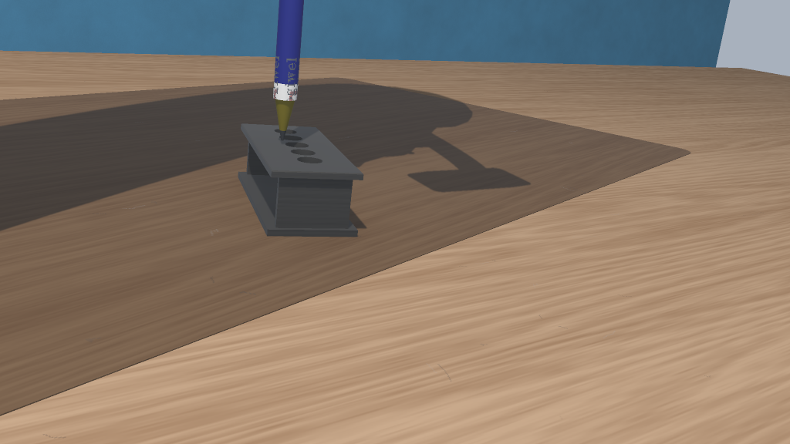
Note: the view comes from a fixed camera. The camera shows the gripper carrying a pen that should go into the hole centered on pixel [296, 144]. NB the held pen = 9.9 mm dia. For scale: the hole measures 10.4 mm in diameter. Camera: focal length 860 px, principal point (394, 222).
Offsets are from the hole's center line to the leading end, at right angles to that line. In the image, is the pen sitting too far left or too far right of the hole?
Left

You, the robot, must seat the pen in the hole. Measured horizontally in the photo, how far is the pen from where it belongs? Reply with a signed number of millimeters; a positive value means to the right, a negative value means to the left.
-6 mm

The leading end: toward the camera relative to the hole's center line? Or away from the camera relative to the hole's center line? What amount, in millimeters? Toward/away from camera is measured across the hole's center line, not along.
Toward, 2 mm
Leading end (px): (282, 140)
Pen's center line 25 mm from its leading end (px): (286, 81)
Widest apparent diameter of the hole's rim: 24 px
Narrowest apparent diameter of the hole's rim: 5 px
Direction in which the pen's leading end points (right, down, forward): [-0.11, 0.94, 0.31]
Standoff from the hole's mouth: 2 mm
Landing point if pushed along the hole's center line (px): (282, 144)
